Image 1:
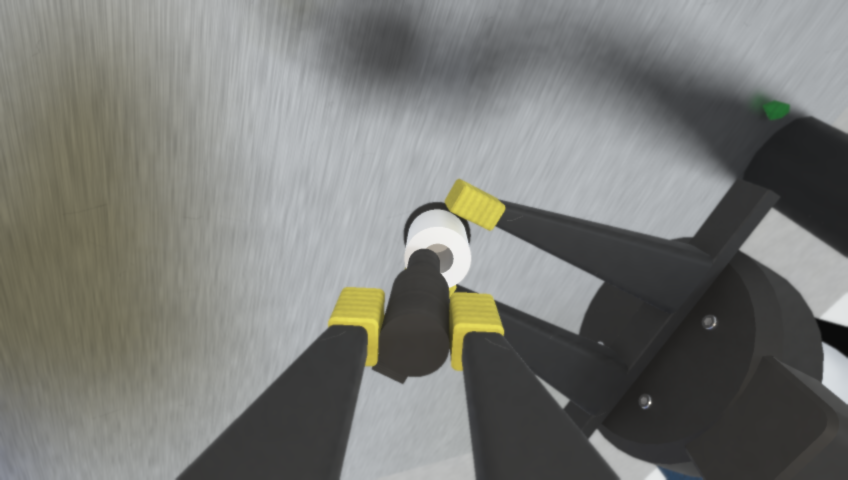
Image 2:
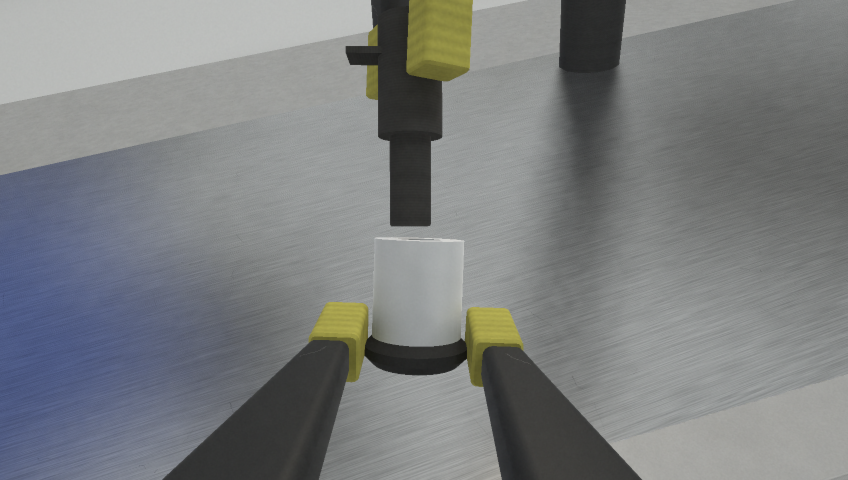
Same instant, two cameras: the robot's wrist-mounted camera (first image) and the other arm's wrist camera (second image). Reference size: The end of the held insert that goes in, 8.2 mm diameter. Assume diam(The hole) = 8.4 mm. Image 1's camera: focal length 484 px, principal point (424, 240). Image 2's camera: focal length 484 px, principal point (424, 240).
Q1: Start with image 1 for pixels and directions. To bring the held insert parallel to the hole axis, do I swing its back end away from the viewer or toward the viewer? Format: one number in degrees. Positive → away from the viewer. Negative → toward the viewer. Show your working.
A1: If it were straight, the held insert would be seen about 20° from end-on
It's seen about 21° from end-on
Its back end leans 21 - 20 = 1° away from the viewer, so its tip points toward the viewer
=> -1

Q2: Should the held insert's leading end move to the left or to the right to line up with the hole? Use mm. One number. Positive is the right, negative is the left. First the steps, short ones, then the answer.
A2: Tip at (424, 262), hole at (437, 258)
Gap along the axis ≈ 2.4 mm
Pushed straight in, it lands at (424, 259)
Its miss has a component of 13.2 px to the left
Scale that way ≈ 3.84 px/mm
Offset = 13.2 / 3.84 = 3.4 mm
=> 3.4

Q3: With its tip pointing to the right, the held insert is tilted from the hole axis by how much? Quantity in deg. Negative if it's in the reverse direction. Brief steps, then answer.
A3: Tip at (424, 262)
30 mm back along its center line: (417, 318)
If it were straight, that would be at (421, 315)
The difference has a component of 4.5 px to the left
At about 5.07 px/mm, that's 4.5 / 5.07 = 0.9 mm
Its back end leans asin(0.9 / 30) = 2° that way, so its tip points to the right
=> 2
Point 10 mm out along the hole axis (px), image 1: (438, 272)
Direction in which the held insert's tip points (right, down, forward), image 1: [0.05, -0.32, 0.95]
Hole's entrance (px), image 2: (419, 239)
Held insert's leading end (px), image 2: (410, 226)
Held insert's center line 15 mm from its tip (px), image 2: (410, 150)
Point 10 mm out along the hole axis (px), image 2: (421, 187)
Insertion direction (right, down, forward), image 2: [-0.03, 1.00, 0.04]
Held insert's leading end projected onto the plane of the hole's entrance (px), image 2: (410, 238)
